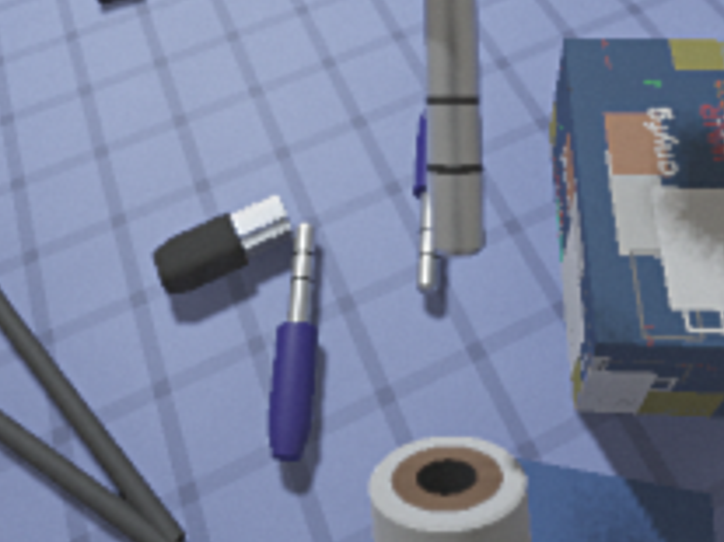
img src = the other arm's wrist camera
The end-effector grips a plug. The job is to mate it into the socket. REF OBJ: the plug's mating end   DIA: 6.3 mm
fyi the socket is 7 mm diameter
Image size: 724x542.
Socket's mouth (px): x=446, y=477
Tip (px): x=457, y=253
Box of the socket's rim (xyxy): [415, 459, 478, 496]
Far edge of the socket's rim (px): x=445, y=459
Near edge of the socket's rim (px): x=447, y=496
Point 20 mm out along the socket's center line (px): x=431, y=299
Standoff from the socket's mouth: 25 mm
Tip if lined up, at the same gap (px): x=428, y=254
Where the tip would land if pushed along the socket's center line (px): x=476, y=476

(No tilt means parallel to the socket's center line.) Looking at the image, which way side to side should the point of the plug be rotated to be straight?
Right

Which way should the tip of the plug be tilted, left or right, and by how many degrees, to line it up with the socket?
Right, 3.4 degrees

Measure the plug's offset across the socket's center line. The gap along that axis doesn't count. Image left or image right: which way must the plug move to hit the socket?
Image left

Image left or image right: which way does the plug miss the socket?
Image right

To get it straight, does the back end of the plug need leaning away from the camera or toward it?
Toward the camera

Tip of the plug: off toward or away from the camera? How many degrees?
Toward, 6.6°
